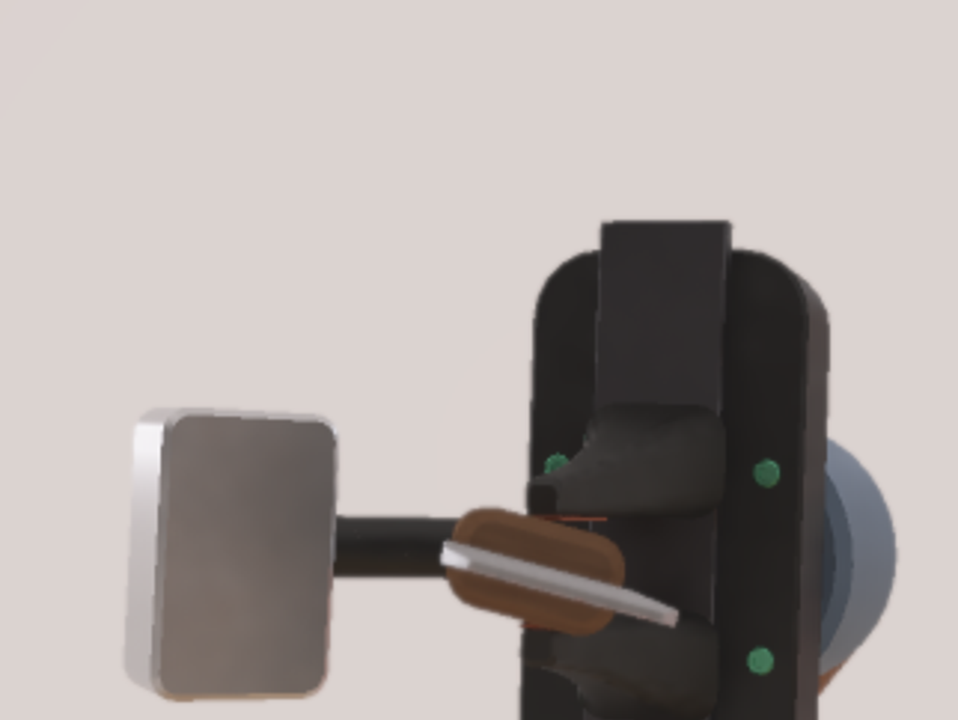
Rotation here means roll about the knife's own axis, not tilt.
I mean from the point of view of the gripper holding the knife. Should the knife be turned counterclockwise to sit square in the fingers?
no
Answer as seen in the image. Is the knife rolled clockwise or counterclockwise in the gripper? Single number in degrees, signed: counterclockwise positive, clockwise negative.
-13
